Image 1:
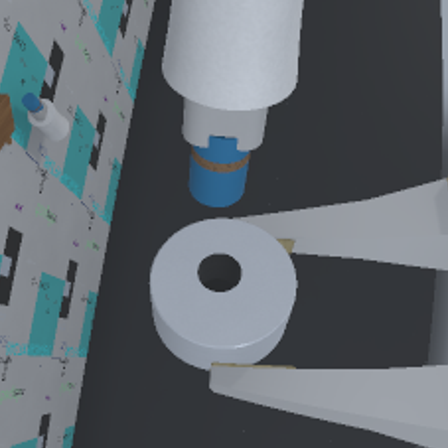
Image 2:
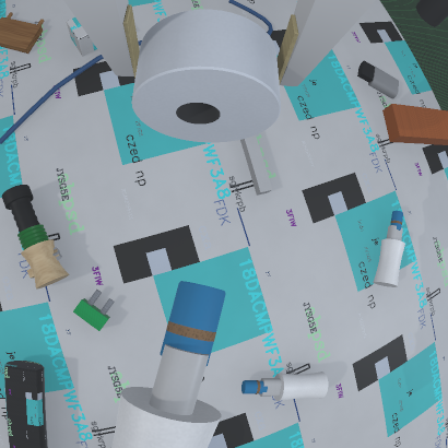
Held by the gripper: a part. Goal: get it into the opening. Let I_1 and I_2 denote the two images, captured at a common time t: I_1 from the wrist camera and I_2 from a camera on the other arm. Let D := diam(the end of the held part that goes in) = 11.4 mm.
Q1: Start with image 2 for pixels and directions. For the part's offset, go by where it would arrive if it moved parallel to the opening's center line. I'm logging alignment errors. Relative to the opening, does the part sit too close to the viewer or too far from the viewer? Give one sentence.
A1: It sits too far from the viewer.
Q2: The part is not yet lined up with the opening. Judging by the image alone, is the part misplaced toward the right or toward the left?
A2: Toward the right
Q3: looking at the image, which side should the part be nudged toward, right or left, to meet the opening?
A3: left
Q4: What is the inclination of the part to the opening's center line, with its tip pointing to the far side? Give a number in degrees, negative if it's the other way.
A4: 3
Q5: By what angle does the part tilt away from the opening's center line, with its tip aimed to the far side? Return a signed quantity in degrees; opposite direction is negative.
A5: 3
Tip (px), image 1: (216, 188)
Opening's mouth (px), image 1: (219, 272)
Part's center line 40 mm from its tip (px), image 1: (235, 17)
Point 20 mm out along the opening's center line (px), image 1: (222, 233)
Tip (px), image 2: (202, 286)
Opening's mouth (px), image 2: (198, 113)
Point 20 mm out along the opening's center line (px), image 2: (193, 185)
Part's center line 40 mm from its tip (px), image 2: (160, 440)
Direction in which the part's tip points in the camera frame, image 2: [0.25, -0.90, 0.35]
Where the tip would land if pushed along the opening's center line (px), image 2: (211, 118)
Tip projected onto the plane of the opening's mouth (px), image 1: (210, 284)
